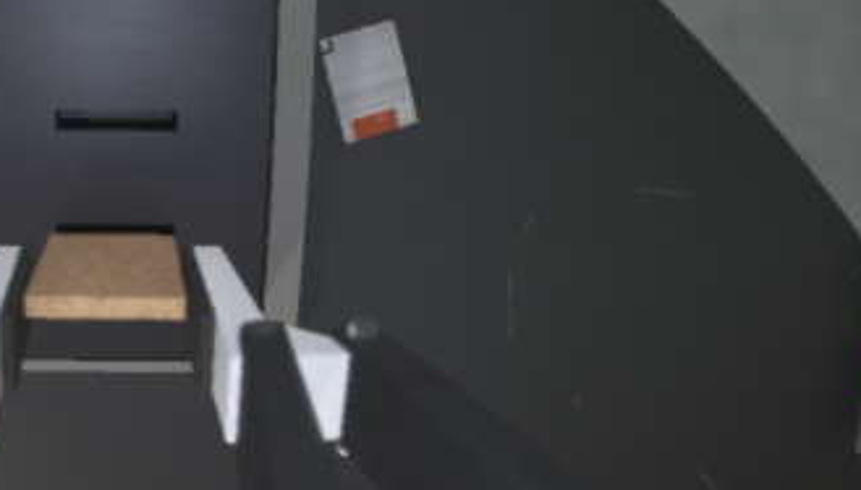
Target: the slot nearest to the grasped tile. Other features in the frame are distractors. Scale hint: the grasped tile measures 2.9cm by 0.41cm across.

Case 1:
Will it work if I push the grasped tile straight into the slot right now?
Not yet. Swing the grasped tile's tail end 3° away from the viewer, pivoting on its tip. Move the grasped tile 0.8 mm to the right. Then guide it straight in.
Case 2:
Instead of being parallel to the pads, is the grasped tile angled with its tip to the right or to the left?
Right
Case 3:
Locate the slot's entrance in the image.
(115, 233)
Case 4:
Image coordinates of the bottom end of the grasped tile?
(112, 243)
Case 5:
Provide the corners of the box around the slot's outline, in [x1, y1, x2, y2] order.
[56, 224, 174, 242]
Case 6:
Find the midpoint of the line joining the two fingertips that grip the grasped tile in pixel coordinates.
(106, 279)
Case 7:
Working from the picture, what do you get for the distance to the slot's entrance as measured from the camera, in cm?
20.7 cm
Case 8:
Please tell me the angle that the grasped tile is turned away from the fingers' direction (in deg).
4°
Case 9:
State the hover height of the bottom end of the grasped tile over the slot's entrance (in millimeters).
9.6 mm
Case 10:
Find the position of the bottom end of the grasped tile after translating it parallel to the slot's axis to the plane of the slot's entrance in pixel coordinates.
(112, 232)
